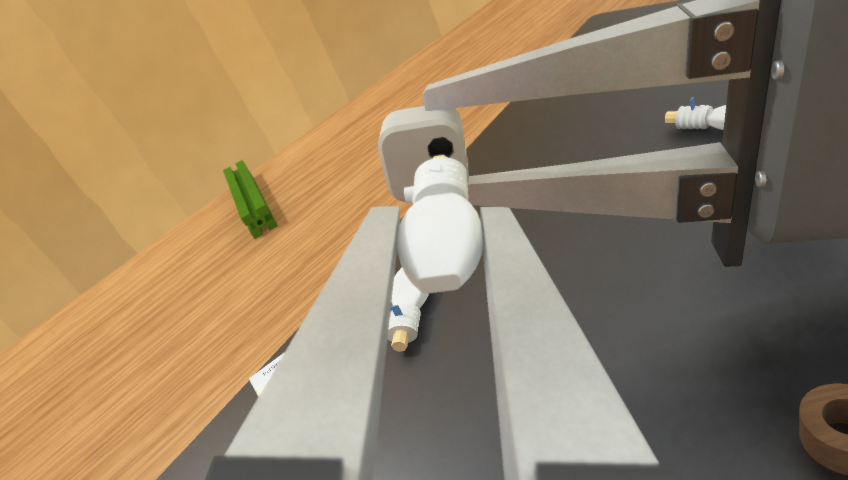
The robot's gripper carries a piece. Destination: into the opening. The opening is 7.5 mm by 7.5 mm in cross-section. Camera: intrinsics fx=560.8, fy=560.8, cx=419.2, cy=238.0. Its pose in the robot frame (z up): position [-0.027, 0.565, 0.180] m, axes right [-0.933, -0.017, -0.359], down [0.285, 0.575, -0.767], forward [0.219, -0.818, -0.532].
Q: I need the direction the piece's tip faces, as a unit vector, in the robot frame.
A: [0.00, -1.00, -0.05]
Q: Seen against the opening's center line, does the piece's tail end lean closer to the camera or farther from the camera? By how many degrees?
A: 0°
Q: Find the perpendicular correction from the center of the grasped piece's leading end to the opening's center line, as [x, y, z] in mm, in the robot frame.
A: [0.1, 0.0, 0.0]
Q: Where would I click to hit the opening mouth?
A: (440, 149)
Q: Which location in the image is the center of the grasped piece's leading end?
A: (440, 165)
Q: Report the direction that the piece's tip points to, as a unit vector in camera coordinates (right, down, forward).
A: [0.04, -0.54, 0.84]
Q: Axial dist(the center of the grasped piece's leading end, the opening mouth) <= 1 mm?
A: no
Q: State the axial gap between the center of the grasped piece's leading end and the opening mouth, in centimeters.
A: 1.21
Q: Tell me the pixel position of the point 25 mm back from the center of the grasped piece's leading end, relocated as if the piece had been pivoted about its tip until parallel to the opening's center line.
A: (440, 204)
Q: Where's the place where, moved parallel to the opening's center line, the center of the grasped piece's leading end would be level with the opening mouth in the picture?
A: (440, 149)
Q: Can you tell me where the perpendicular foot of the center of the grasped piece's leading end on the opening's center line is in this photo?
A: (440, 165)
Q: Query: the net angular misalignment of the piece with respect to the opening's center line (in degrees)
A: 0
